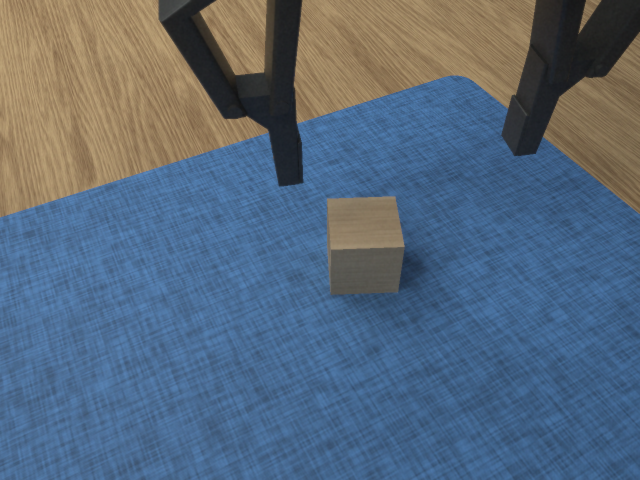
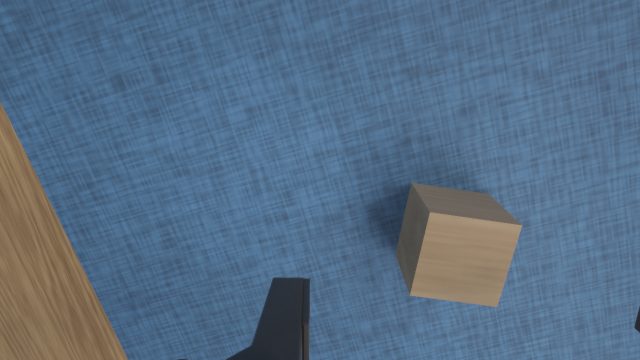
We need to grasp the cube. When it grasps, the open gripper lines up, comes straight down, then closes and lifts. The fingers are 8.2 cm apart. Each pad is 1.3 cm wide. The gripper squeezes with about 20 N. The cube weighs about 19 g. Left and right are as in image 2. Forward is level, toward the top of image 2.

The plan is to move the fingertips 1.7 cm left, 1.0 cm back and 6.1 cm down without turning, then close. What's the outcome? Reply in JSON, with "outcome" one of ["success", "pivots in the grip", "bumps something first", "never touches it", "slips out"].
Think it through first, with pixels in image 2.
Open fingertips: (267, 237) and (484, 239)
Their height above the table: 1.4 cm
Way in: a finger hits the cube at (504, 243).
Answer: {"outcome": "bumps something first"}
